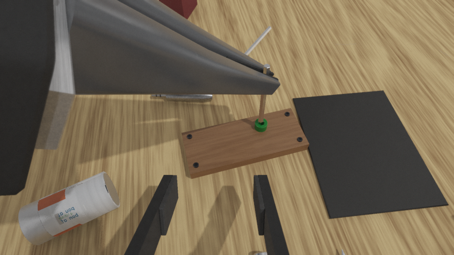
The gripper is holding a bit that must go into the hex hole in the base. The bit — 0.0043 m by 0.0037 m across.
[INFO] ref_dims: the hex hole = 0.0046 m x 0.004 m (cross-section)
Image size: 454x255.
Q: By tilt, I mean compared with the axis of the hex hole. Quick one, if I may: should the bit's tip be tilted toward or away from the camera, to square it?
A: Away

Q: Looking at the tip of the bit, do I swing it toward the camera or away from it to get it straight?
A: Away
